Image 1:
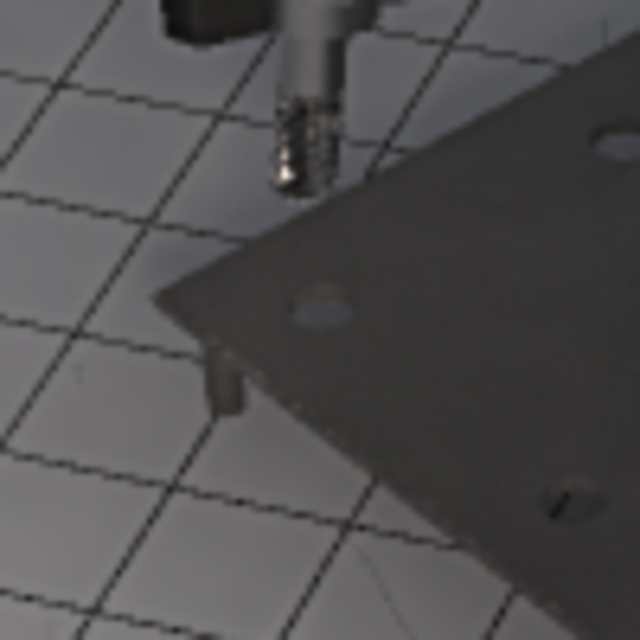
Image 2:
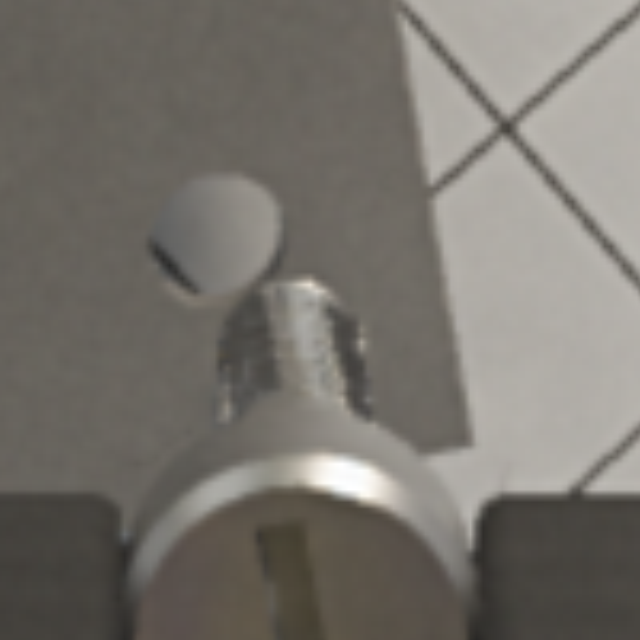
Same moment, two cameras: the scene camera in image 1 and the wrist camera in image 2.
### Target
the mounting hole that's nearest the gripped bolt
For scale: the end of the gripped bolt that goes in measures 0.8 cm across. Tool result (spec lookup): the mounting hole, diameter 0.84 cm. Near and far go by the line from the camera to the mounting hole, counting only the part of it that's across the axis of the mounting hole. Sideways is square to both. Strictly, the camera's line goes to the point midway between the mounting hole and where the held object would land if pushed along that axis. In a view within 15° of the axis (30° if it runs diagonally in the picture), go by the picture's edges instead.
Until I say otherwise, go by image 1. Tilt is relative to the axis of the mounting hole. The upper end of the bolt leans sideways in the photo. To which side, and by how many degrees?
Right, 8°

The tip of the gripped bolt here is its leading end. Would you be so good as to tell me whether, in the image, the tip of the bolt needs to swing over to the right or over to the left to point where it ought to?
It needs to swing 8° over to the right.

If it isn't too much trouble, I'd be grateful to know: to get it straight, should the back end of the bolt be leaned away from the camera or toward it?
Toward

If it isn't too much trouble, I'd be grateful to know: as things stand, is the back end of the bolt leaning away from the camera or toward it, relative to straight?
Away

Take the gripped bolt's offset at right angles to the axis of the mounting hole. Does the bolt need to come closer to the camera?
No.
